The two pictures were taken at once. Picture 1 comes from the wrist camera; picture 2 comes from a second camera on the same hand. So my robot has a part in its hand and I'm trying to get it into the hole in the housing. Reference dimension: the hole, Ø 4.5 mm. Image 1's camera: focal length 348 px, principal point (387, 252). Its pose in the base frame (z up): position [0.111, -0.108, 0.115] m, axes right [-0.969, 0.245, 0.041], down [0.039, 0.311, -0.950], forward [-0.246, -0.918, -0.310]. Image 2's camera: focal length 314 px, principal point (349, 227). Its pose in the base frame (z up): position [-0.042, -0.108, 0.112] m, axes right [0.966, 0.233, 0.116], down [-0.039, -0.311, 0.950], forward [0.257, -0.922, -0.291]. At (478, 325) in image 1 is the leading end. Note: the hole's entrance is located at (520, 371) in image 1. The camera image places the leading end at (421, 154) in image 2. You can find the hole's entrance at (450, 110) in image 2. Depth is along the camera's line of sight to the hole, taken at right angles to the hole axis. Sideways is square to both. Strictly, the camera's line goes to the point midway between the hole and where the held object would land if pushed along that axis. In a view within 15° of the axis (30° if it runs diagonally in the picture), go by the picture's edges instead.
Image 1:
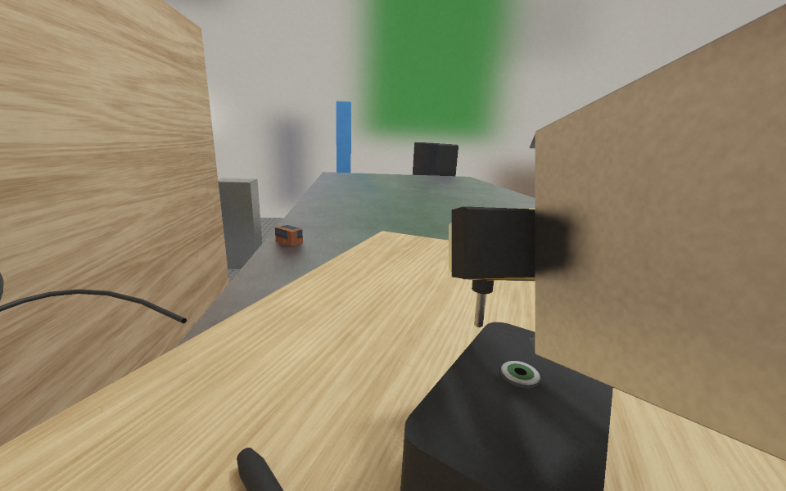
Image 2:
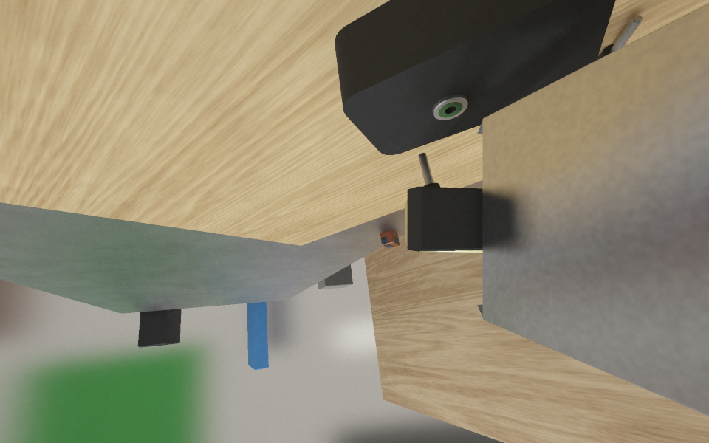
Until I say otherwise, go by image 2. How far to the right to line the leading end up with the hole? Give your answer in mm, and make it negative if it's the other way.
15.9

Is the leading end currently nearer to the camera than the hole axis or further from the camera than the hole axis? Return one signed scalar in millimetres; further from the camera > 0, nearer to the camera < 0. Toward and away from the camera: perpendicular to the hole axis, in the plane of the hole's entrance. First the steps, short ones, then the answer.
Image 2: leading end at (421, 154), hole at (450, 110)
Image 1: leading end at (478, 325), hole at (520, 371)
Let g be the gap along the axis, d the offset away from image 2's camera, and s the offset to the right in image 2
s ≈ -15.9 mm
In image 2 it looks 15.3 mm out along the axis: 0.84 g + 0.55 d + 0.04 s = 15.3
In image 1 it looks -20.5 mm across the axis (right is positive): -0.96 d - 0.26 s = -20.5
Solving: g = 2.2 mm, d = 25.7 mm
=> 25.7
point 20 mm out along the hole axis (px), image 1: (529, 324)
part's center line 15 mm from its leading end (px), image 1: (481, 295)
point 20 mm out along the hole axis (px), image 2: (461, 153)
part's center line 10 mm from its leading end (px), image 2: (426, 172)
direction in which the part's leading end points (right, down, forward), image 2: [-0.16, -0.94, 0.29]
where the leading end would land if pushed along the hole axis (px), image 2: (421, 150)
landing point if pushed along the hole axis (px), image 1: (477, 330)
